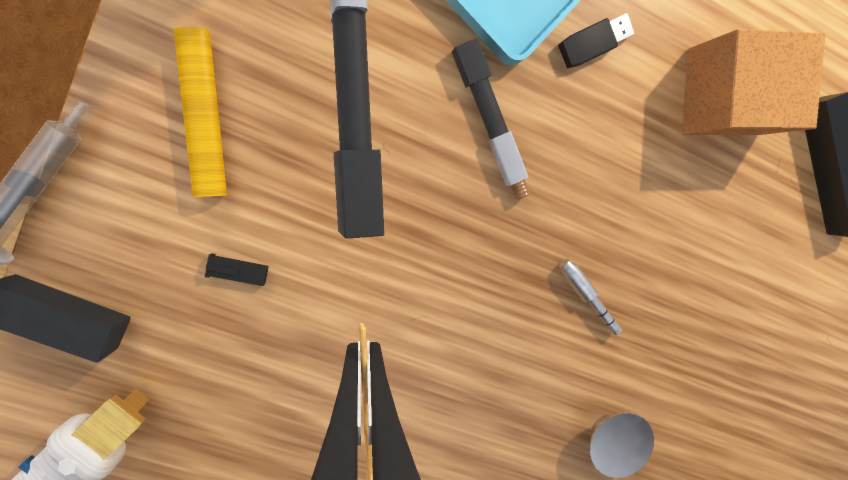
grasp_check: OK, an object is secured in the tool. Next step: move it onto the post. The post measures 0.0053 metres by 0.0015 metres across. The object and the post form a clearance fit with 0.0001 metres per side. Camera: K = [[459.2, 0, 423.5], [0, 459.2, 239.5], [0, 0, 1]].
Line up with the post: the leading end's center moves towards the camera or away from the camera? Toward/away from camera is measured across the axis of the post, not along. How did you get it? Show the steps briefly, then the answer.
Leading end at (360, 233), post at (362, 325)
Gap along the axis ≈ 29.2 mm
Pushed straight on, it lands at (365, 346)
Its miss has a component of 21.4 px towards the camera
Scale that way ≈ 1.21 px/mm
Offset = 21.4 / 1.21 = 17.7 mm
So: away
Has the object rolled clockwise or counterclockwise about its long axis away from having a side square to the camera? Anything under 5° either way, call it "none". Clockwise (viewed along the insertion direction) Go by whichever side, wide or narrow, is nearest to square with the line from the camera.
counterclockwise
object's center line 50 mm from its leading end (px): (348, 19)
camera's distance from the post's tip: 13.9 cm
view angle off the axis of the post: 72°
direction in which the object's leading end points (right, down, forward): [0.03, 0.99, 0.16]
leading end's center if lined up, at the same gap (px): (357, 226)
